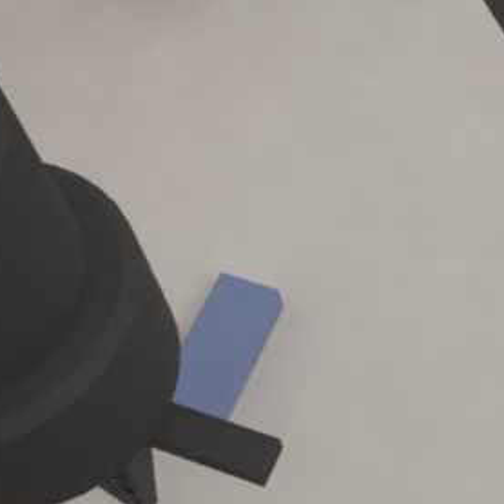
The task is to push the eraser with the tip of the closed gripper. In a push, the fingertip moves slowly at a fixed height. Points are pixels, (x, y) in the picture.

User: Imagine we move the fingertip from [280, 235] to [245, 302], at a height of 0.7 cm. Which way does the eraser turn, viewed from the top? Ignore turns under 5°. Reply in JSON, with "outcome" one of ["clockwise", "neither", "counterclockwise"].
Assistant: {"outcome": "neither"}
